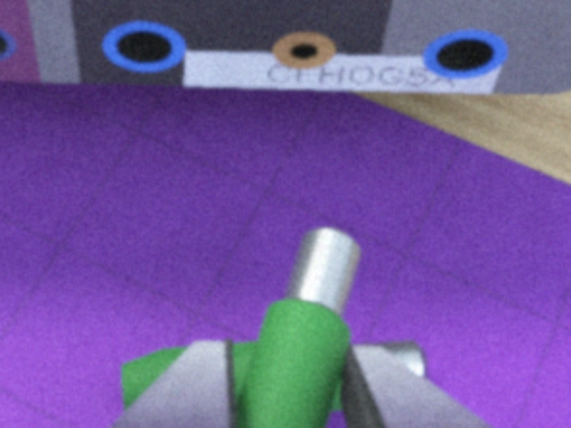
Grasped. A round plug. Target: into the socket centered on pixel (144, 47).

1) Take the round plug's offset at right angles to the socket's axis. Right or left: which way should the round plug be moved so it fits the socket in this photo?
left

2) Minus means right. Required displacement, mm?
29.0 mm

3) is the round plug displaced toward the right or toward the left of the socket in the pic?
toward the right

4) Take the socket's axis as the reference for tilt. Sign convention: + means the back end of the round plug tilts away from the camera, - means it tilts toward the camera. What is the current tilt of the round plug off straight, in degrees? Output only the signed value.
-4

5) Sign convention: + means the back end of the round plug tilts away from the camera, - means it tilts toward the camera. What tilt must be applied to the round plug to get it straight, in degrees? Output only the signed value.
+4

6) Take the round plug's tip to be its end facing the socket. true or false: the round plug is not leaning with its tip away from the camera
false

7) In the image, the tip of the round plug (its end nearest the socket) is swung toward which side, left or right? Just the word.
right

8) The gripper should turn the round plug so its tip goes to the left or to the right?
So the tip goes to the left.

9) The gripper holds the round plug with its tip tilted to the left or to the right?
The tip is tilted to the right.
